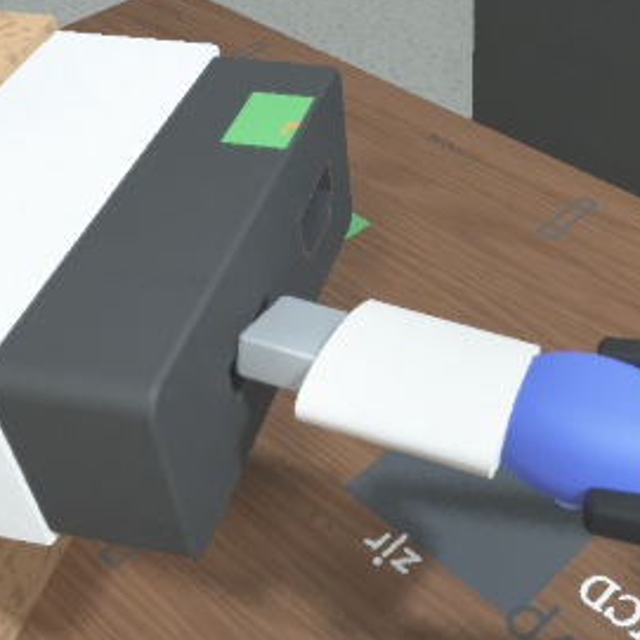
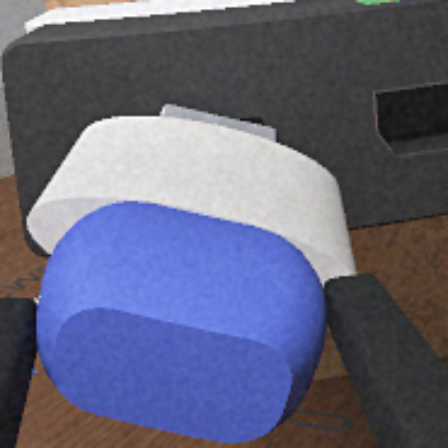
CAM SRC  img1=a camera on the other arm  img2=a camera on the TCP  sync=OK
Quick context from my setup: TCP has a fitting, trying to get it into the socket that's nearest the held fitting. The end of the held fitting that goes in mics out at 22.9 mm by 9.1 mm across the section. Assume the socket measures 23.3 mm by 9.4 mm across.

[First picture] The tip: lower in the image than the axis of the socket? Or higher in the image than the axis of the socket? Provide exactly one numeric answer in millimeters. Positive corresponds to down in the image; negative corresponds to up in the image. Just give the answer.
-3.1
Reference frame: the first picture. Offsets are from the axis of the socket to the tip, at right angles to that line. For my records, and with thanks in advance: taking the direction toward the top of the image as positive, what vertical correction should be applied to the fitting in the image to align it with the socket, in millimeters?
-3.1 mm
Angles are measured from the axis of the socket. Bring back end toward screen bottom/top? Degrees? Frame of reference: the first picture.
Toward screen top, 8°
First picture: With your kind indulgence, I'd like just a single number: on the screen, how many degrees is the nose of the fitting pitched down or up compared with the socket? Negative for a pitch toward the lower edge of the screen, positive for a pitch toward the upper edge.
+8°
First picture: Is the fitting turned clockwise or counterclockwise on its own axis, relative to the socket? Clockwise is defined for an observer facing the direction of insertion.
Clockwise
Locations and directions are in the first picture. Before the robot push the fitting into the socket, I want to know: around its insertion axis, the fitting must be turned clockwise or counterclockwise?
Counterclockwise
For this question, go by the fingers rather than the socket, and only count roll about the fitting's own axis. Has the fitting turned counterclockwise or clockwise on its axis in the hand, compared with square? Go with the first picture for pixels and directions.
Clockwise
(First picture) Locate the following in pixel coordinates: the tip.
[260, 333]
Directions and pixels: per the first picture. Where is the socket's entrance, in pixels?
[252, 346]
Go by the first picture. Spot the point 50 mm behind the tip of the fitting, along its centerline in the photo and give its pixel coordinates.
[492, 400]
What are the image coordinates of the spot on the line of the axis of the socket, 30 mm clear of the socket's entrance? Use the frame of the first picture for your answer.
[392, 367]
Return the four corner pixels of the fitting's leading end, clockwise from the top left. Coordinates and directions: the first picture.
[239, 335], [283, 295], [279, 330], [236, 373]
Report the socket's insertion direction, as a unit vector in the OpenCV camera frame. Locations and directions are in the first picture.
[-0.97, -0.14, 0.18]
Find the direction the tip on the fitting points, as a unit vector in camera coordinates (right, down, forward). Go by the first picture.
[-0.94, -0.27, 0.18]
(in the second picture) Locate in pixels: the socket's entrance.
[207, 146]
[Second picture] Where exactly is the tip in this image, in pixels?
[216, 135]
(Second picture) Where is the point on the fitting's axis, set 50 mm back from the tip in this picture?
[195, 246]
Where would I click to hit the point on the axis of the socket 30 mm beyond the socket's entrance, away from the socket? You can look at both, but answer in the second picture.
[211, 189]
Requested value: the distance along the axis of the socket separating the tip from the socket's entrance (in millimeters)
1.5 mm
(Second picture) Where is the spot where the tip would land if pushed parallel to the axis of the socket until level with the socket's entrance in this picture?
[215, 134]
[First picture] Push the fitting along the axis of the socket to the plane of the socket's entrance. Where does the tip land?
[253, 332]
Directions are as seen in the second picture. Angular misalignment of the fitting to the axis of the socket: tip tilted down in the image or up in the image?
Up
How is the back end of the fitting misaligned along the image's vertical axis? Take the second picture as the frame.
Tilted down
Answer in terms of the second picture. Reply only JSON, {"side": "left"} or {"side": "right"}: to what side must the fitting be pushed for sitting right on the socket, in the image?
{"side": "left"}
